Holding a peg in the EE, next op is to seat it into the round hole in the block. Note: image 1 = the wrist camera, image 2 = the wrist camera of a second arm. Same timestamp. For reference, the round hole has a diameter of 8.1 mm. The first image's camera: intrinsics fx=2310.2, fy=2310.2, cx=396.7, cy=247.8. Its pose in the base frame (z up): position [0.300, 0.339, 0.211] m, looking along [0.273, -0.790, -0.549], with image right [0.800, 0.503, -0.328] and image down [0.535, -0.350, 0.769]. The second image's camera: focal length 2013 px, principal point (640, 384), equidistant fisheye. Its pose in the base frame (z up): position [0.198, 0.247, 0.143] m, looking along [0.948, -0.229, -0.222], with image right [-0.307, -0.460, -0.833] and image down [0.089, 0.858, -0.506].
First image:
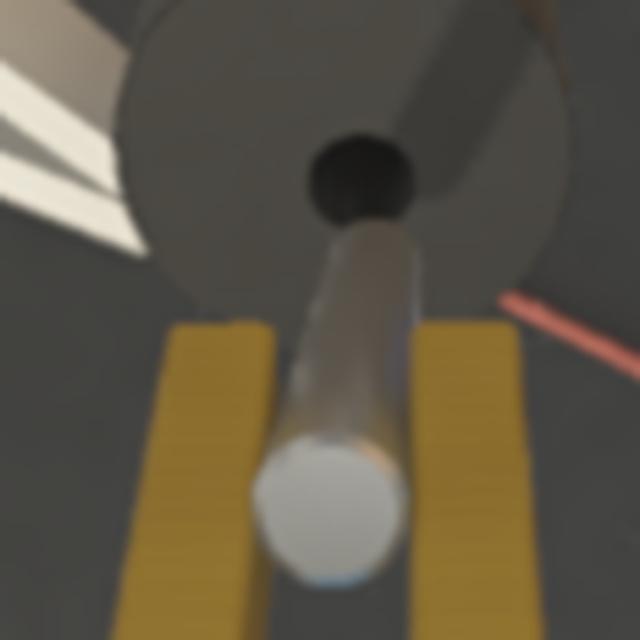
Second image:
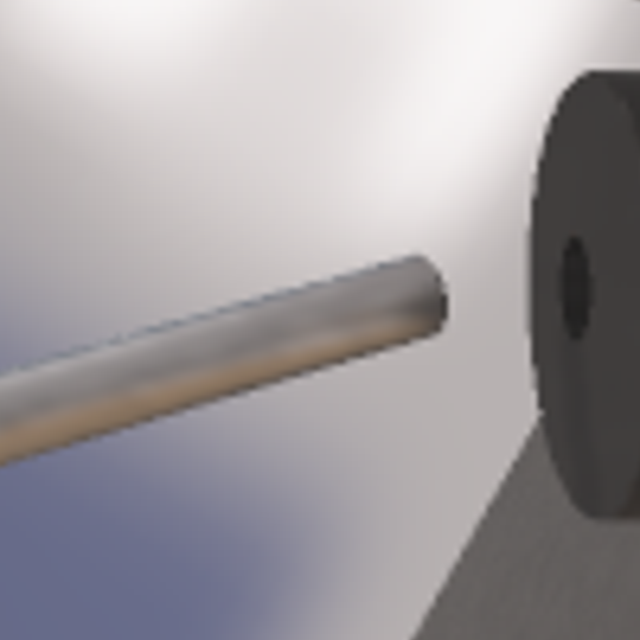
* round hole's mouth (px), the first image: (361, 183)
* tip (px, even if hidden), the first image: (374, 265)
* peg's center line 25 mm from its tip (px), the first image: (362, 330)
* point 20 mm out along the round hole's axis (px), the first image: (355, 319)
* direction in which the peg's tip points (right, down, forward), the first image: [0.02, -0.14, 0.99]
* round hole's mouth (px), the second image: (575, 288)
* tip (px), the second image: (429, 293)
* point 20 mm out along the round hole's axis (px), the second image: (309, 295)
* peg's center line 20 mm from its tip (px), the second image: (182, 365)
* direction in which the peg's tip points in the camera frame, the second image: [0.82, -0.27, 0.51]
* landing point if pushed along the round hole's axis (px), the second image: (570, 290)
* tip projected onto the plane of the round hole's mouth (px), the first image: (376, 194)
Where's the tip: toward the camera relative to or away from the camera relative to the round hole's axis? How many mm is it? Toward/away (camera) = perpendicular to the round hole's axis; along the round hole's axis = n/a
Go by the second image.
away, 1.4 mm
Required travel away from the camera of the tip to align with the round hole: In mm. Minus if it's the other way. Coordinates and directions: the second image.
-1.4
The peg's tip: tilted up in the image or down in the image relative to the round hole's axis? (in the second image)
up
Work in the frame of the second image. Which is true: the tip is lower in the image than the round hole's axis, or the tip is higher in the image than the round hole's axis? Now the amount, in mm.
lower, 0.1 mm
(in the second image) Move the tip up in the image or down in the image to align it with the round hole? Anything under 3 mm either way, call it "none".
none
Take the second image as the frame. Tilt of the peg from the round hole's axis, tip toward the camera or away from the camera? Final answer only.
away
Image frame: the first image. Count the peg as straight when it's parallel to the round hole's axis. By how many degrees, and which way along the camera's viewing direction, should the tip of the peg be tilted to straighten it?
19.1° toward the camera
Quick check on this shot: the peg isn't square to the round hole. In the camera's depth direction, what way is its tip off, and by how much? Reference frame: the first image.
Away from the camera, 19.1°
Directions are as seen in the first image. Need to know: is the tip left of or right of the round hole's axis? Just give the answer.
right
